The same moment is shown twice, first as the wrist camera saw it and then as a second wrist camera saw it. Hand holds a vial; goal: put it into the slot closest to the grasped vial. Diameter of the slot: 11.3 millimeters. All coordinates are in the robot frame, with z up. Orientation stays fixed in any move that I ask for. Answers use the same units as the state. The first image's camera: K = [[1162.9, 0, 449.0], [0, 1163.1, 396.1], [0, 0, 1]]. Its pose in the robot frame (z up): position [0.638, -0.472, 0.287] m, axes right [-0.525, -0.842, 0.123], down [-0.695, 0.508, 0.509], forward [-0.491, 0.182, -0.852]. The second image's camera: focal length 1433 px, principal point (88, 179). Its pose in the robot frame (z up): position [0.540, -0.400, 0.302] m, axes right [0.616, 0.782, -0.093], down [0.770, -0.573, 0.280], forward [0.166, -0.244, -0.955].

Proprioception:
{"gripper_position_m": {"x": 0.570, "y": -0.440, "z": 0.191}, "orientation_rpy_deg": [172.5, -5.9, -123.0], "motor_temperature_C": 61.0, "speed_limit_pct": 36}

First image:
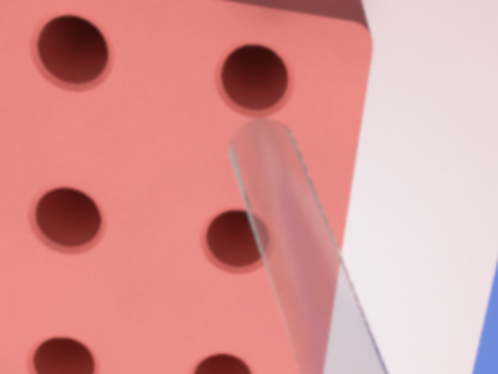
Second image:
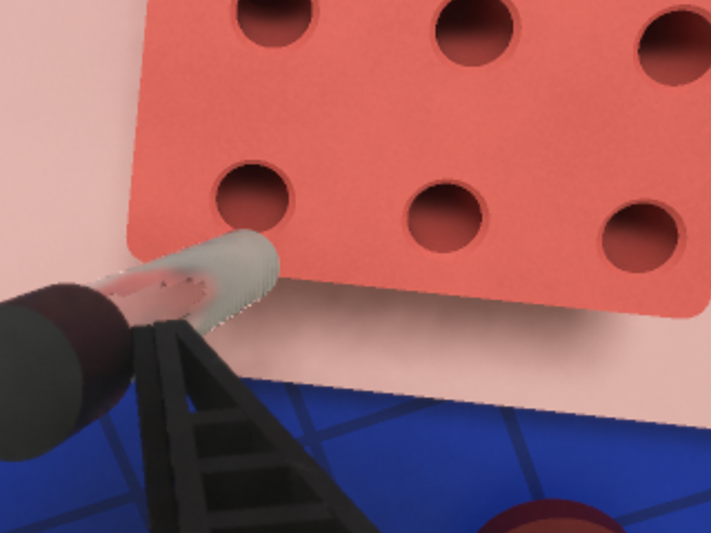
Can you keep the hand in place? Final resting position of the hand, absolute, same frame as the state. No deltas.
{"x": 0.570, "y": -0.440, "z": 0.191}
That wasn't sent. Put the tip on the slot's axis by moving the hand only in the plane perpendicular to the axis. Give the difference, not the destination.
{"x": 0.002, "y": 0.001, "z": 0.000}
